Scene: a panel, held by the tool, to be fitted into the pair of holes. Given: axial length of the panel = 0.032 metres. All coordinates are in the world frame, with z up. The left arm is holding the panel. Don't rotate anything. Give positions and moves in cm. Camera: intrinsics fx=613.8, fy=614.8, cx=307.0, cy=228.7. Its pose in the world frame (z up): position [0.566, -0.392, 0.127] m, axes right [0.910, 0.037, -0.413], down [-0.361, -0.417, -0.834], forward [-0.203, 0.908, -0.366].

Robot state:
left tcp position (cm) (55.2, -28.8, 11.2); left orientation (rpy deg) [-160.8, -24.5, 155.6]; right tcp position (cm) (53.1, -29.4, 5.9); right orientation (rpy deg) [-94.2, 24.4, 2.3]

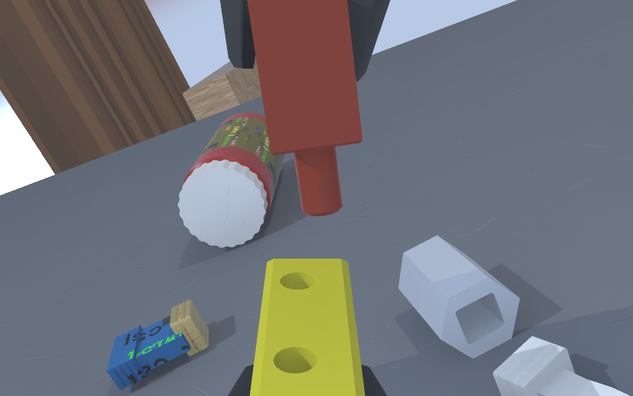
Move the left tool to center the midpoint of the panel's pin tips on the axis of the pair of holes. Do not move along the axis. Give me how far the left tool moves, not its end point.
(-0.3, -0.1, 0.2)
